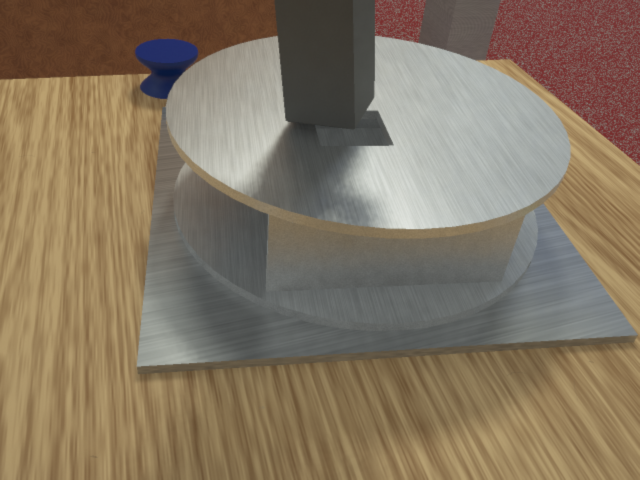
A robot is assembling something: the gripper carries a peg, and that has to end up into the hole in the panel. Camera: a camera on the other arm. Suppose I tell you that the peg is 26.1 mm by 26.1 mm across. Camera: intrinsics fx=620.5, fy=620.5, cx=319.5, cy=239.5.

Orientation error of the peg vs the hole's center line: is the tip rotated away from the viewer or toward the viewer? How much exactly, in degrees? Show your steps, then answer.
If it were straight, the peg would be seen about 63° from end-on
It's seen about 64° from end-on
Its top leans 64 - 63 = 1° away from the viewer, so its tip points toward the viewer
So: Toward, 1°
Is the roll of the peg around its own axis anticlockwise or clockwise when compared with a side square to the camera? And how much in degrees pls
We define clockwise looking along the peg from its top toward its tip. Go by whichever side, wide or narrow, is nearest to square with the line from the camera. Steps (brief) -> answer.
Across its tip, its midline runs from x=300, y=107 to x=363, y=114
Square to the camera, that would run from x=298, y=112 to x=364, y=109
So it's rolled about 19° clockwise
So: Clockwise, 19°
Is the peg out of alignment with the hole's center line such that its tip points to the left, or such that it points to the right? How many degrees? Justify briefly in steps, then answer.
Tip at x=331, y=110
30 mm back along its center line: x=327, y=30
If it were straight, that would be at x=339, y=30
The difference has a component of 11.4 px to the left
At about 2.93 px/mm, that's 11.4 / 2.93 = 3.9 mm
Its top leans asin(3.9 / 30) = 7° that way, so its tip points to the right
So: Right, 7°
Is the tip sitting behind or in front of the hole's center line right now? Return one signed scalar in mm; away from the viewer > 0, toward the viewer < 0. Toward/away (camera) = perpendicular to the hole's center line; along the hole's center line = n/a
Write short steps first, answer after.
Tip at x=331, y=110, hole at x=351, y=127
Gap along the axis ≈ 3.1 mm
Pushed straight in, it lands at x=330, y=118
Its miss has a component of 7.0 px away from the viewer
Scale that way ≈ 1.29 px/mm
Offset = 7.0 / 1.29 = 5.4 mm
So: 5.4
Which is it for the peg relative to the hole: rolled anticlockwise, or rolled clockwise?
Clockwise
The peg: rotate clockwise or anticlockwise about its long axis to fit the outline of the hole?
Anticlockwise
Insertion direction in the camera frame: [-0.08, 0.78, 0.63]
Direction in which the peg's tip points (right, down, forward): [0.05, 0.79, 0.61]
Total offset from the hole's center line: 9.6 mm
